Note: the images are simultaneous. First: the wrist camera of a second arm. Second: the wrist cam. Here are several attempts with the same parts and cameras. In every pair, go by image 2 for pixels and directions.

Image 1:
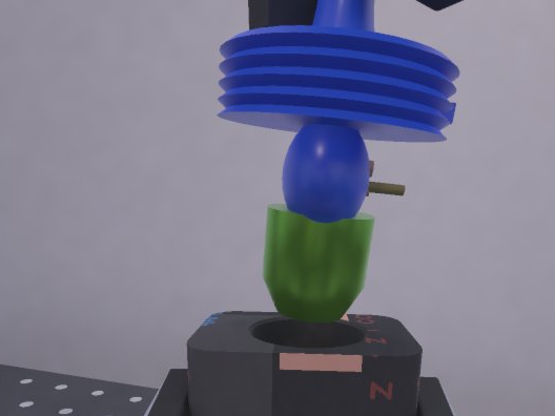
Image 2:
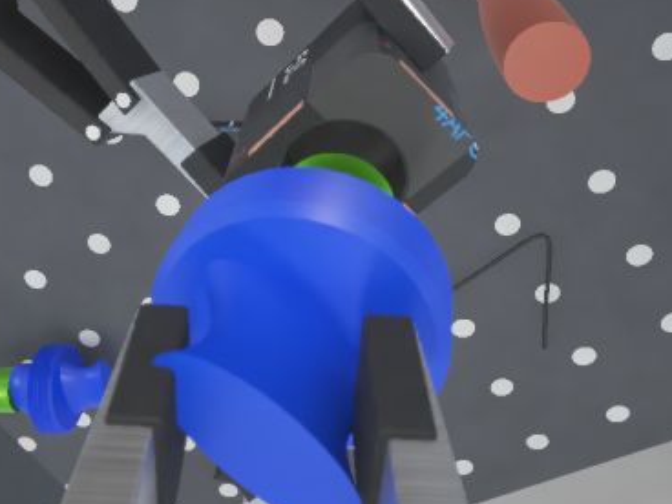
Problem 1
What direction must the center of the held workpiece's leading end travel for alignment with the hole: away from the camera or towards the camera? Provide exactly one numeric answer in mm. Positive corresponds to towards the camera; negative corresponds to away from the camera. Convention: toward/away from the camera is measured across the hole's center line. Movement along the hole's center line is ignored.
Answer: 0.1

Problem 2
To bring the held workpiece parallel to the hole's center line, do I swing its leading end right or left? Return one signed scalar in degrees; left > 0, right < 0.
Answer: 7.1

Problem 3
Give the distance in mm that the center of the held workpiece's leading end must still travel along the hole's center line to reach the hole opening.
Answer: 5.9 mm

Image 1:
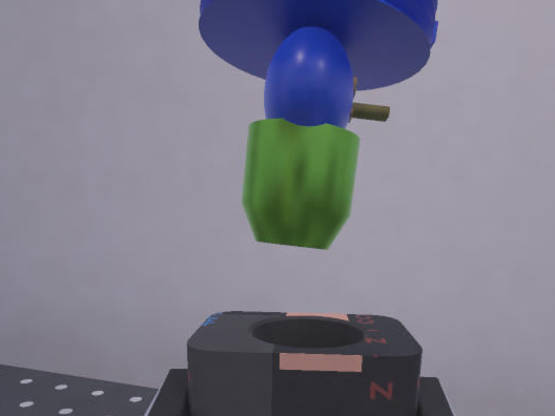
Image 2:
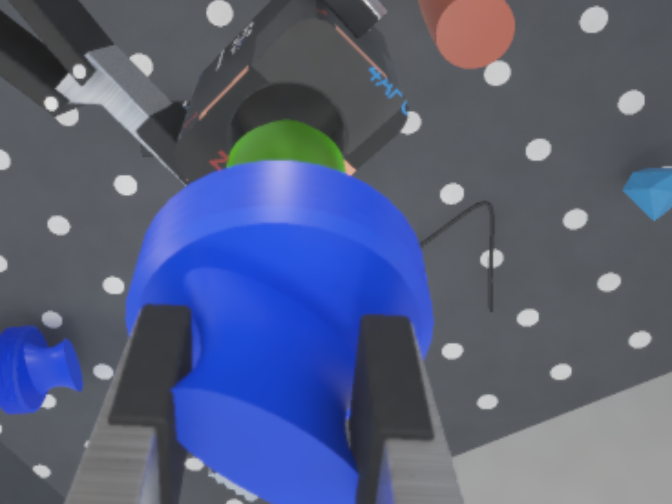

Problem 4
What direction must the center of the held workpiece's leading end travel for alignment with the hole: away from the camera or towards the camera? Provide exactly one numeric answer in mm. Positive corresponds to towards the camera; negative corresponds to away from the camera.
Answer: -7.1

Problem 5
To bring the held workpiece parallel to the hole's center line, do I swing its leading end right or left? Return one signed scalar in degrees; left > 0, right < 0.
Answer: 0.3

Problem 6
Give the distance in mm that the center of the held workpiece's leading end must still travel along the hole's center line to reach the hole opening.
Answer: 25.2 mm

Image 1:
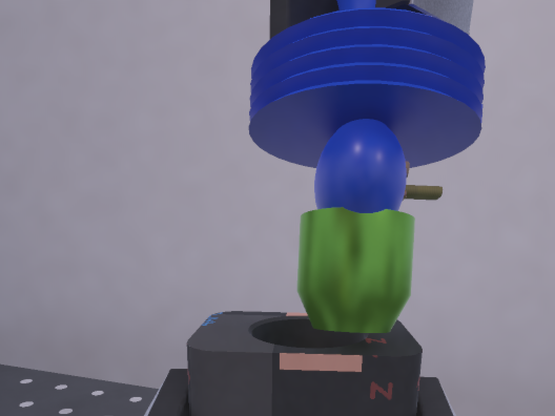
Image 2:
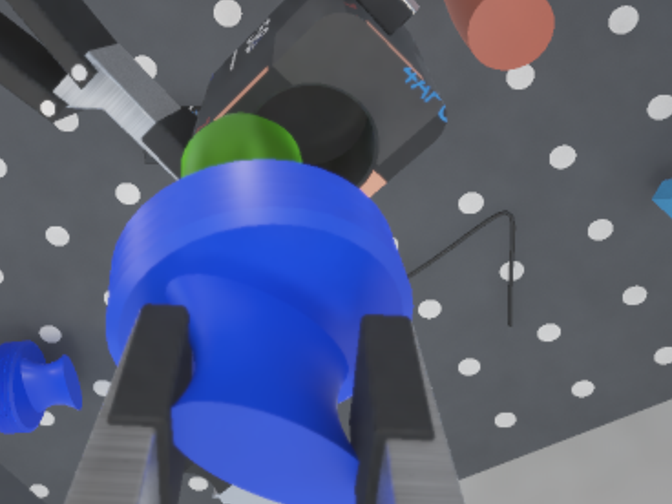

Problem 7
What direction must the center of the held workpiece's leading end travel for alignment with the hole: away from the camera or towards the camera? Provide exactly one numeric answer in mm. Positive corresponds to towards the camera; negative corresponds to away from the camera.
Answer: -1.0

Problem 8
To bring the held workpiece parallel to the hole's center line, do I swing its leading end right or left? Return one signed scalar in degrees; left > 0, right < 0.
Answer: -8.2

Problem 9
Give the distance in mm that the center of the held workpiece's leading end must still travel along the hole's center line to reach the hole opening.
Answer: 4.4 mm

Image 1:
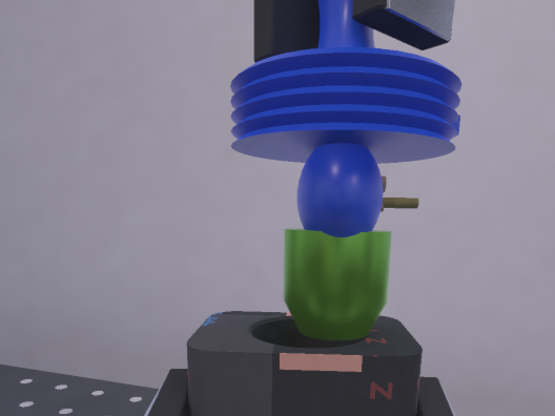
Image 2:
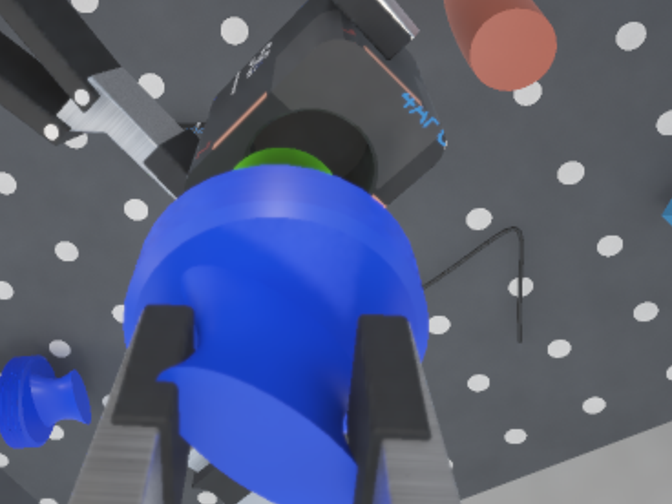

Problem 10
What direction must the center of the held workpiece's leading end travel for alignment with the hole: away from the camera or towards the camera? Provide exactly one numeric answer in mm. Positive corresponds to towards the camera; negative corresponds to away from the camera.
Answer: 3.4

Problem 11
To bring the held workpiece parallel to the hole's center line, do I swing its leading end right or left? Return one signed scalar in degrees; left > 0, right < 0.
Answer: -0.9

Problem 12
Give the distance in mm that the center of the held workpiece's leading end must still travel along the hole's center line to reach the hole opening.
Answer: 0.6 mm

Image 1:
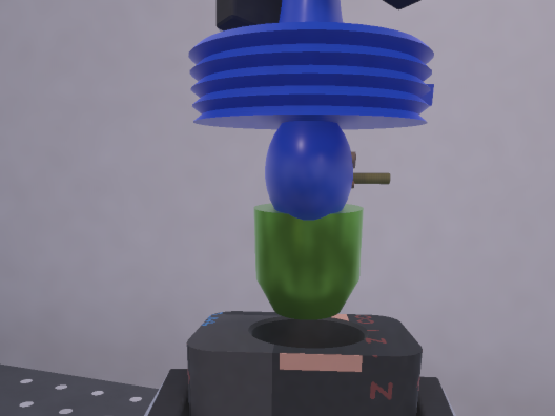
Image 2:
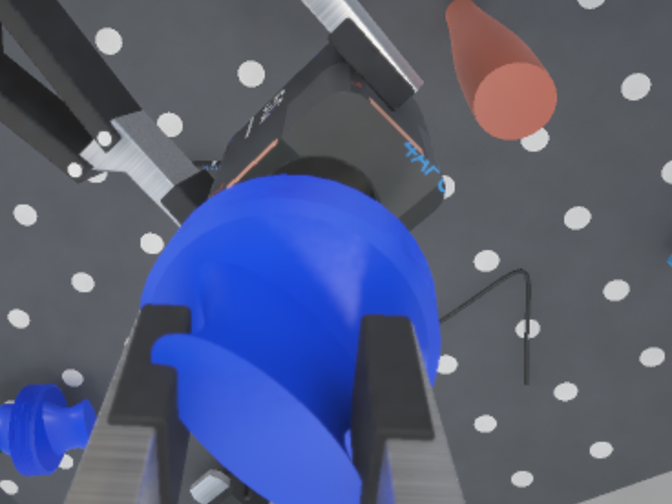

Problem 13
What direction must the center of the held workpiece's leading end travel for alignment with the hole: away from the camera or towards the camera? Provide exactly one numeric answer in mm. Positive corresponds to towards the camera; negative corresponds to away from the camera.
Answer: -0.7

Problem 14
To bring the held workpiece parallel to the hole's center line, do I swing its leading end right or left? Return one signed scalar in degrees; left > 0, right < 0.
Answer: 4.1

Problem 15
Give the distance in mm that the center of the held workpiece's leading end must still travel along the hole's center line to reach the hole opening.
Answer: 6.8 mm

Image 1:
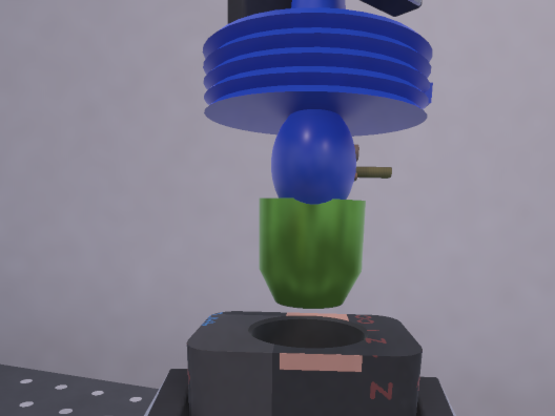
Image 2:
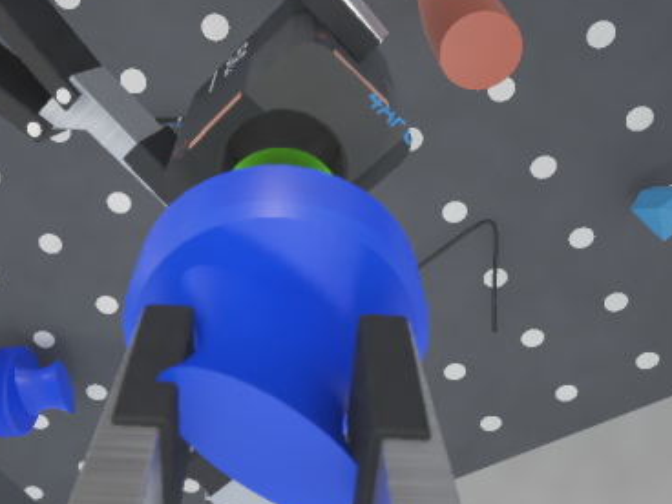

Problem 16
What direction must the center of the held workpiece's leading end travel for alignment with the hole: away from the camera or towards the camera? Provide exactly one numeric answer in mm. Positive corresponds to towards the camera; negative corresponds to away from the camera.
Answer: 0.0

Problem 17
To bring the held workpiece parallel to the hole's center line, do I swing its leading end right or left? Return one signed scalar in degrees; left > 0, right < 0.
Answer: 0.0

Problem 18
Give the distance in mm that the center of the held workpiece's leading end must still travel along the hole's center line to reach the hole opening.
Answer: 8.7 mm
